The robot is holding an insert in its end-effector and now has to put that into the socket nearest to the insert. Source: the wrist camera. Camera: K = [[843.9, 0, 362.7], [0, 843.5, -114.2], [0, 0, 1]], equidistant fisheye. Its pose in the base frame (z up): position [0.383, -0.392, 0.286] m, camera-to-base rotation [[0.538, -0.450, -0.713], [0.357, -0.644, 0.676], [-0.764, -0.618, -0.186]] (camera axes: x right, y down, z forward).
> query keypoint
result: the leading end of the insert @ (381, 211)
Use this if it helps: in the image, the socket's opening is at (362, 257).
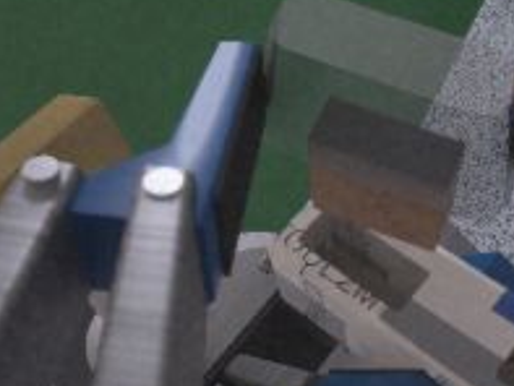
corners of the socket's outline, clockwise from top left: (329, 202), (431, 273), (398, 313), (295, 239)
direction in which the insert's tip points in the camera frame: [-0.01, 0.75, 0.67]
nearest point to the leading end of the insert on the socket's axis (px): (362, 232)
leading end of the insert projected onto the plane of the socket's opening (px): (381, 236)
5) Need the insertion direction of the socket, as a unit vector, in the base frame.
[-0.81, 0.00, -0.58]
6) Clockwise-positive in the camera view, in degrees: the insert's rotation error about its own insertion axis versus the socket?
-15°
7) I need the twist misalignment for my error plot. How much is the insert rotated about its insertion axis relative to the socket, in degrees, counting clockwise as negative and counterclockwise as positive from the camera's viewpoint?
15°
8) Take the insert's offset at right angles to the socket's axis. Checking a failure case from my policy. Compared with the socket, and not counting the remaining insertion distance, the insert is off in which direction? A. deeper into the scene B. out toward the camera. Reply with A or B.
A
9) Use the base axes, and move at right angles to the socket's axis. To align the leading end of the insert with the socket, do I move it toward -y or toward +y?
-y
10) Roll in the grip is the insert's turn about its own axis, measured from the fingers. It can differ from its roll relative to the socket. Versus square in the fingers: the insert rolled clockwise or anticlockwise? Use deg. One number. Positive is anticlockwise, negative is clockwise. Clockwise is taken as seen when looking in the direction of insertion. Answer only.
-20
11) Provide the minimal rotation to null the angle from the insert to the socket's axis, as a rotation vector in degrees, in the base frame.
[1, 0, -2]
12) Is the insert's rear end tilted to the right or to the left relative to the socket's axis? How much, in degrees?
1 degree right
